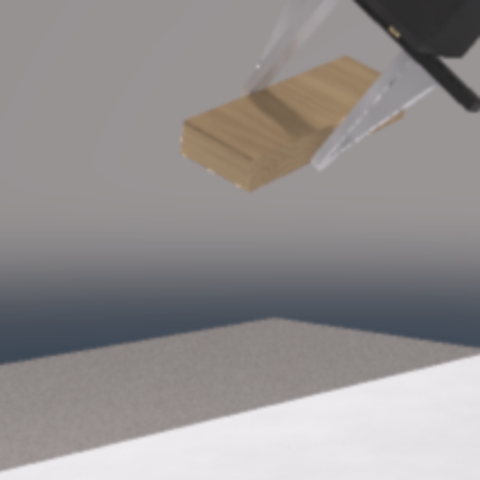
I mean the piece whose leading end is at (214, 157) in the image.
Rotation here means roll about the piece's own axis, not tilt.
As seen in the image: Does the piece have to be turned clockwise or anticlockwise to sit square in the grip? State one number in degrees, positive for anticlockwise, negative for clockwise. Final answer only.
-19
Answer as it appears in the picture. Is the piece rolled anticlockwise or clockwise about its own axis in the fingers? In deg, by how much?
anticlockwise, 19°
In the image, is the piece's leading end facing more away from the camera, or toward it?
toward
